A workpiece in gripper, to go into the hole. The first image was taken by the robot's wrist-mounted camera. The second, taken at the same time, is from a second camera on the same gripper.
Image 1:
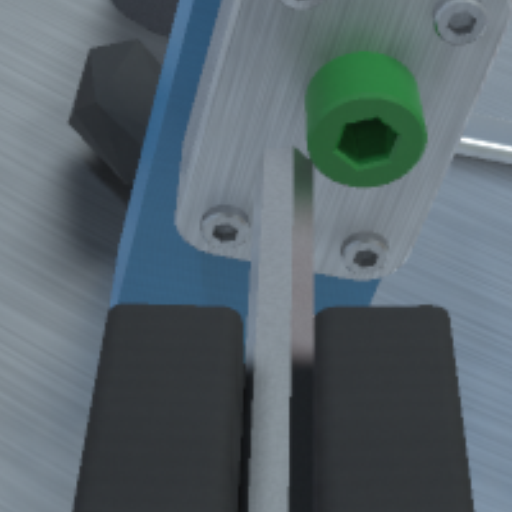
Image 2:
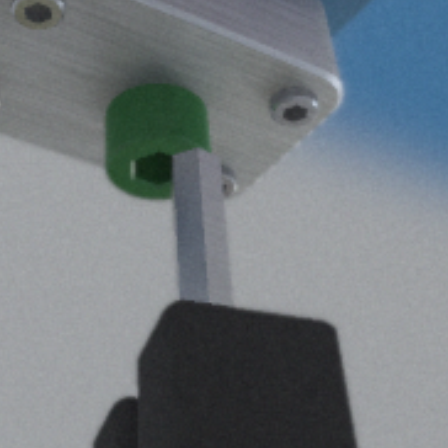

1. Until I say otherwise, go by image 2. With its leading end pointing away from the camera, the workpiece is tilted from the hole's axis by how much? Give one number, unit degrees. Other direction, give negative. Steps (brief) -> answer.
If it were straight, the workpiece would be seen about 53° from end-on
It's seen about 51° from end-on
Its rear end leans 53 - 51 = 2° towards the camera, so its leading end points away from the camera
Final answer: 2
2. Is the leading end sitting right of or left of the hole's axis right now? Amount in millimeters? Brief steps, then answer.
Leading end at (194, 162), hole at (158, 171)
Gap along the axis ≈ 4.5 mm
Pushed straight in, it lands at (191, 126)
Its miss has a component of 35.7 px right
Scale that way ≈ 9.59 px/mm
Offset = 35.7 / 9.59 = 3.7 mm
Final answer: Right, 3.7 mm
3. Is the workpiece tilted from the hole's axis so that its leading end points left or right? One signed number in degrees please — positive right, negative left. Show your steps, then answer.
Leading end at (194, 162)
10 mm back along its center line: (200, 249)
If it were straight, that would be at (202, 251)
The difference has a component of 1.3 px left
At about 11.03 px/mm, that's 1.3 / 11.03 = 0.1 mm
Its rear end leans asin(0.1 / 10) = 1° that way, so its leading end points right
Final answer: 1
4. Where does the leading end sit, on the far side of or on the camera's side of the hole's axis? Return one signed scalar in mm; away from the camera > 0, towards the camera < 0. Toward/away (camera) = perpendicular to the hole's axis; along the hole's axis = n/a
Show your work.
Image 2: leading end at (194, 162), hole at (158, 171)
Image 1: leading end at (284, 164), hole at (367, 144)
Let g be the gap along the axis, d the offset away from image 2's camera, and s the offset to the right in image 2
s ≈ 3.7 mm
In image 2 it looks -0.7 mm out along the axis: 0.8 g + 0.6 d - 0.01 s = -0.7
In image 1 it looks -7.7 mm across the axis (right is positive): 0.98 d - 0.2 s = -7.7
Solving: g = 4.5 mm, d = -7.1 mm
Final answer: -7.1
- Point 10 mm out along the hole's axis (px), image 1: (375, 212)
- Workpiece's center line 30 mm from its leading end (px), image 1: (277, 429)
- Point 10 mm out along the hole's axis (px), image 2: (162, 253)
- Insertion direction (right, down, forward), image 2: [-0.01, -0.68, 0.73]
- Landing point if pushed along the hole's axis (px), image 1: (284, 135)
